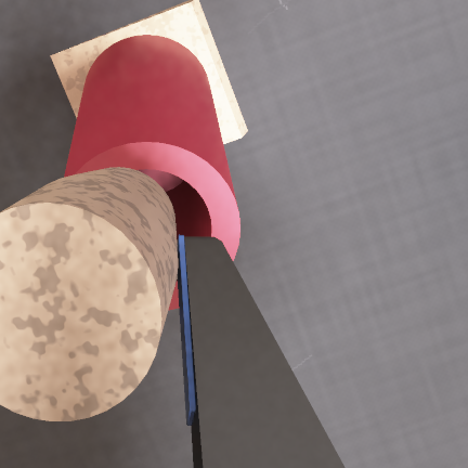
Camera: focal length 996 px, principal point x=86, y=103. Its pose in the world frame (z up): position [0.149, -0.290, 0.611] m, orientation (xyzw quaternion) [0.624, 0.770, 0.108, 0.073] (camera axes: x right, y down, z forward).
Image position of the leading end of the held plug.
x=119, y=222
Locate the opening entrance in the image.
x=147, y=229
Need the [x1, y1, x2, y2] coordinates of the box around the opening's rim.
[83, 169, 211, 287]
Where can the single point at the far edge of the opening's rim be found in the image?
x=145, y=287
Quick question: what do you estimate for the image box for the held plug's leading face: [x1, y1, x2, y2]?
[64, 167, 175, 277]
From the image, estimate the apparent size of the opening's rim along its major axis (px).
129
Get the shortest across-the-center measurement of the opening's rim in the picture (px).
118
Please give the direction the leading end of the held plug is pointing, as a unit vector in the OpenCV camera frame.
[0.20, -0.10, 0.98]
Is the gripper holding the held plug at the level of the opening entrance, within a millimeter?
No
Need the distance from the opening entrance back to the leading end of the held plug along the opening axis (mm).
25.9
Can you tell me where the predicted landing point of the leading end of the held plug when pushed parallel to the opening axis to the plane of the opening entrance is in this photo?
x=123, y=162
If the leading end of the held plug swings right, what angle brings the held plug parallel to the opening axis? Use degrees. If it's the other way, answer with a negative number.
-8
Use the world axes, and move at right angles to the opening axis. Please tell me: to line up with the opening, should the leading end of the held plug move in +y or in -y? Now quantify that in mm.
6.8 mm +y
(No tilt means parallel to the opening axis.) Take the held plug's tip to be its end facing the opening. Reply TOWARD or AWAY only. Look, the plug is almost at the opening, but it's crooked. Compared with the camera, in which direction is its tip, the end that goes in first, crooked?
AWAY
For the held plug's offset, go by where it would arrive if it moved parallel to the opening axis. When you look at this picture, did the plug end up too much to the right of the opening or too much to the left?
left
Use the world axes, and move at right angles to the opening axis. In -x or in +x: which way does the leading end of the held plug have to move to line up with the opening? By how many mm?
11.2 mm +x
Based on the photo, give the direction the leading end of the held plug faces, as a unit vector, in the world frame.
[0.11, 0.25, -0.96]
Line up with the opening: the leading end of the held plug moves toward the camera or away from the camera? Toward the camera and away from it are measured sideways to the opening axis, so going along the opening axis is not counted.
Away
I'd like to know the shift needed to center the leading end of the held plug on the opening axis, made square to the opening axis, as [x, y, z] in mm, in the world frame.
[11.2, 6.8, -0.1]
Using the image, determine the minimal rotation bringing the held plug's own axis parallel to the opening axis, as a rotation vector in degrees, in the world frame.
[-10, 9, 1]
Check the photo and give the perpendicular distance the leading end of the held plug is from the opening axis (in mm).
13.2
